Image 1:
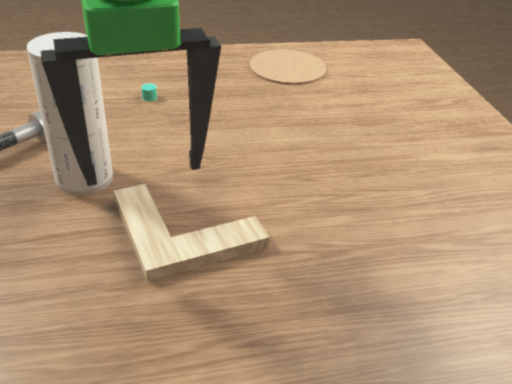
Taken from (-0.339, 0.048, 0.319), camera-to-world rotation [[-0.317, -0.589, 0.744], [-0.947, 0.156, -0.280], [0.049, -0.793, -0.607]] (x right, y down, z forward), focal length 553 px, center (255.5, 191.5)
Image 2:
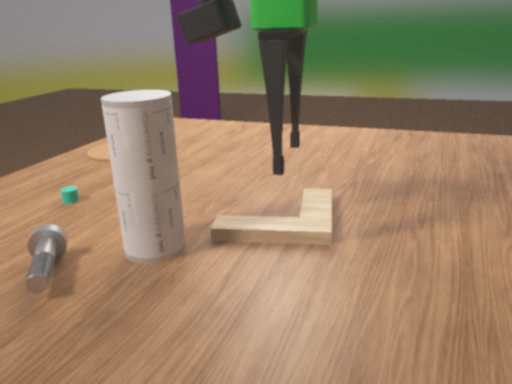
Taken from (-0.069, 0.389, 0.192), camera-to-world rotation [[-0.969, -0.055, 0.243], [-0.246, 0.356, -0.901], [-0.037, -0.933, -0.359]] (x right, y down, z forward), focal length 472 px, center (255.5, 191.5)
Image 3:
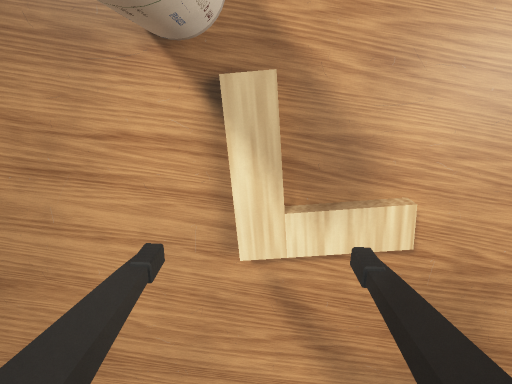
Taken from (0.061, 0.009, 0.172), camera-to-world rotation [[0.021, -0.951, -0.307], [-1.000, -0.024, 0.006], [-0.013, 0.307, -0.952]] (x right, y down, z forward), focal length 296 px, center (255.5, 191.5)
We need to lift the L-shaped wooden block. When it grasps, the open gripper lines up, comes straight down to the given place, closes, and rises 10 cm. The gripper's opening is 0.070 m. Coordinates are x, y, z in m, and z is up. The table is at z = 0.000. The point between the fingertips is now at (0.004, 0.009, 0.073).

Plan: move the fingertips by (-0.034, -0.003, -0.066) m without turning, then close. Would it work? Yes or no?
No

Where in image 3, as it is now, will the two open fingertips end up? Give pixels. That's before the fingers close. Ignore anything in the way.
(205, 248) and (317, 250)

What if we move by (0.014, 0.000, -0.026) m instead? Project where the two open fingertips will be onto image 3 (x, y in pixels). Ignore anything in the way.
(180, 195) and (336, 198)

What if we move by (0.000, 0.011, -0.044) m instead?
(170, 209) and (305, 212)

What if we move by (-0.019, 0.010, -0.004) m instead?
(146, 286) and (316, 290)

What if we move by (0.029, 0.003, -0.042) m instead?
(180, 156) and (325, 158)

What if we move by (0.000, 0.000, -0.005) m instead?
(168, 246) and (346, 249)

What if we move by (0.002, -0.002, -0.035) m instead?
(189, 213) and (333, 215)

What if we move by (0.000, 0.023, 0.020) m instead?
(70, 283) and (294, 288)
